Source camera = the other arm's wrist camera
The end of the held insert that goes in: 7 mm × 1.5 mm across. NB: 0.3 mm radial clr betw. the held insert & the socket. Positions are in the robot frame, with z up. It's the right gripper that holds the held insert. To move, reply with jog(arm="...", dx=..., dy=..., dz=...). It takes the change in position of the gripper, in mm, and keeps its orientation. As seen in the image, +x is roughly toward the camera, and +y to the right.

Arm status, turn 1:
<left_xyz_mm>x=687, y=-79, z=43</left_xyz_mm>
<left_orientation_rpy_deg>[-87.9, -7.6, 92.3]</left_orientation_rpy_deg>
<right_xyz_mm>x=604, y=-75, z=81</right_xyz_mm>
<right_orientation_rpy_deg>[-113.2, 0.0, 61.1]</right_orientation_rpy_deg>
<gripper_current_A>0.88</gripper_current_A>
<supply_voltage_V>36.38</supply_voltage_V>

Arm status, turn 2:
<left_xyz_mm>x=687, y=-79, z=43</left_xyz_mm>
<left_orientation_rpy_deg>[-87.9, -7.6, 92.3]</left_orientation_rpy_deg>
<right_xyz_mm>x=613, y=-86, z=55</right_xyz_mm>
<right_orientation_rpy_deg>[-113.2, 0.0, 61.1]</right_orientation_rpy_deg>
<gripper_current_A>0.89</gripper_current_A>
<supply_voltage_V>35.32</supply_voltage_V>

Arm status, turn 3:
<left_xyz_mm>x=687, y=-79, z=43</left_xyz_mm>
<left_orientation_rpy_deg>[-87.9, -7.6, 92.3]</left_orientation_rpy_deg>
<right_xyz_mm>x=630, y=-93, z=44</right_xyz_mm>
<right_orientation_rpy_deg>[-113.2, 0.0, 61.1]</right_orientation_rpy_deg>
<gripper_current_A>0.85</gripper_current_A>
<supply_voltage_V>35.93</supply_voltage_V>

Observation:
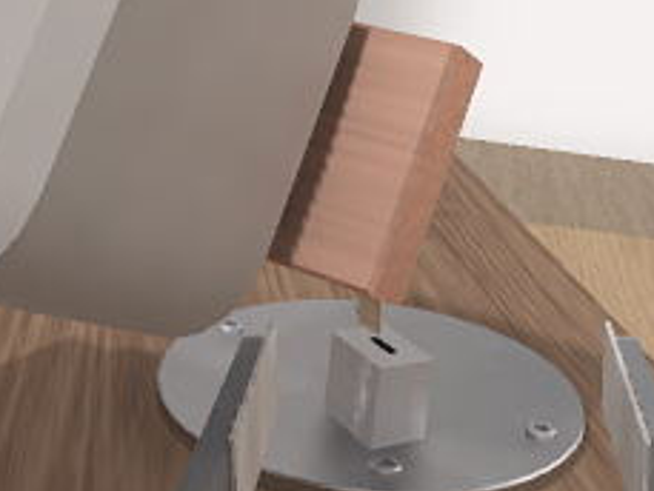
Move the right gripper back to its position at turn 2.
jog(arm="right", dx=-17, dy=7, dz=11)

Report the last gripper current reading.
0.85 A
